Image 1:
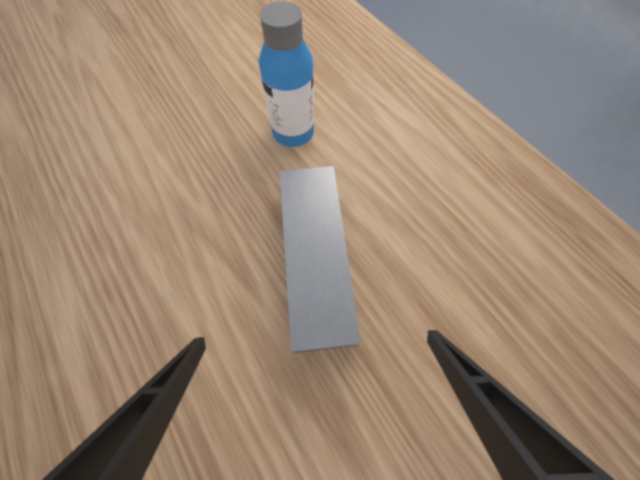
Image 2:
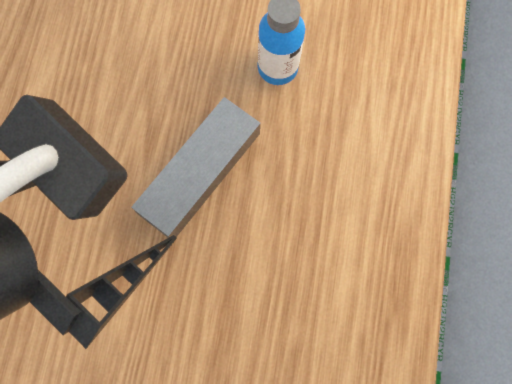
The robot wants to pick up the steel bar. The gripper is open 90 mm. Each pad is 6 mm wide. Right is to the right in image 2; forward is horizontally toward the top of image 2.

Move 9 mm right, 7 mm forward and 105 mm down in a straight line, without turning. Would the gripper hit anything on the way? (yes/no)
yes
